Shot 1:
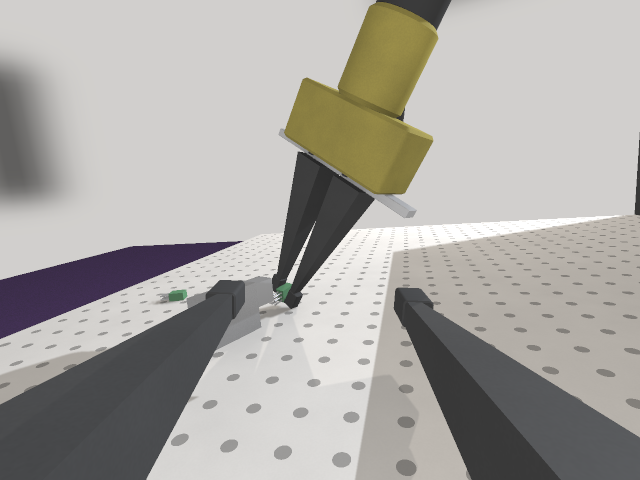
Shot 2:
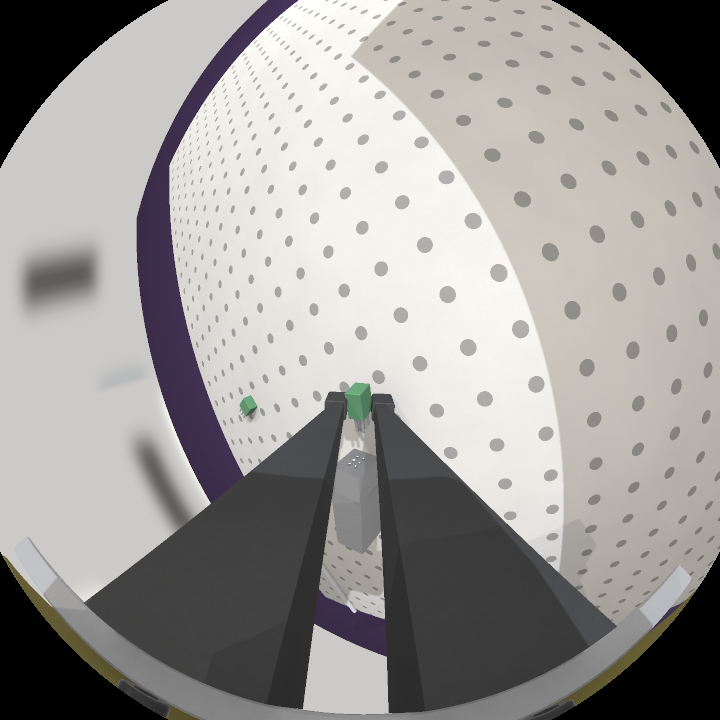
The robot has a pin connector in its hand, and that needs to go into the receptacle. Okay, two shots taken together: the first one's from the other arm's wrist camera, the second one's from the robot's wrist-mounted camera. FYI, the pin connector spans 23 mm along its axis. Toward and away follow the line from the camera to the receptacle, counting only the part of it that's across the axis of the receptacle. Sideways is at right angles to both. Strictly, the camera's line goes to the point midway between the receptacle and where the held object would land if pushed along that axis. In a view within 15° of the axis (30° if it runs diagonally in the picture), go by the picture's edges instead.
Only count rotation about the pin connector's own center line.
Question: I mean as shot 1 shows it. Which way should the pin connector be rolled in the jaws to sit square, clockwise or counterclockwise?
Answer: clockwise
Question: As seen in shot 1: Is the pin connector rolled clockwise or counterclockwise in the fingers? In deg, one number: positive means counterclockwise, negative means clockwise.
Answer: +23
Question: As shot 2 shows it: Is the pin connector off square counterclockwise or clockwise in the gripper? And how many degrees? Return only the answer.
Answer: 23 deg clockwise
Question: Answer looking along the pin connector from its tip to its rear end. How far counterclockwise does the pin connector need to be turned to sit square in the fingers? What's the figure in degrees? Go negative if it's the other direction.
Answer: -23
